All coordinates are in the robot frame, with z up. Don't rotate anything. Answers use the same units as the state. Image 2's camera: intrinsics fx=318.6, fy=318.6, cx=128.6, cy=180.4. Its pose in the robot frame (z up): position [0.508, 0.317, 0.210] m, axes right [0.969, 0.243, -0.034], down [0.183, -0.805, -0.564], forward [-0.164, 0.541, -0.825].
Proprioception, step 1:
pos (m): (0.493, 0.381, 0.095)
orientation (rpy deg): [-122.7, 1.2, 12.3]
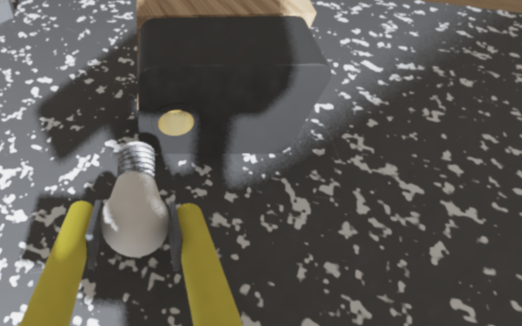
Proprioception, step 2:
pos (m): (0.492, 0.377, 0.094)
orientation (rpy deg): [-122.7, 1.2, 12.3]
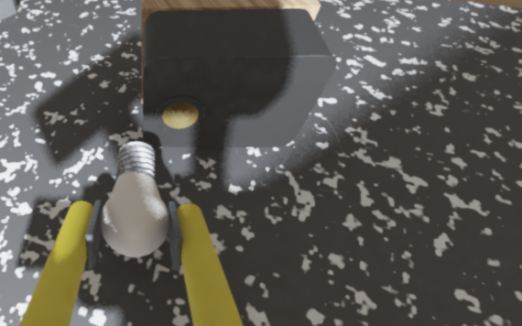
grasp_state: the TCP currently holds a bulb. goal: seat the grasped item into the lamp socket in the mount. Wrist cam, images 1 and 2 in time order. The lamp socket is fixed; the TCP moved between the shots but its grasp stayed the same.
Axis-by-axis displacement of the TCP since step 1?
(-0.001, -0.004, -0.001)
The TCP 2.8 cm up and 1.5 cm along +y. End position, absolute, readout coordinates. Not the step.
(0.492, 0.392, 0.122)
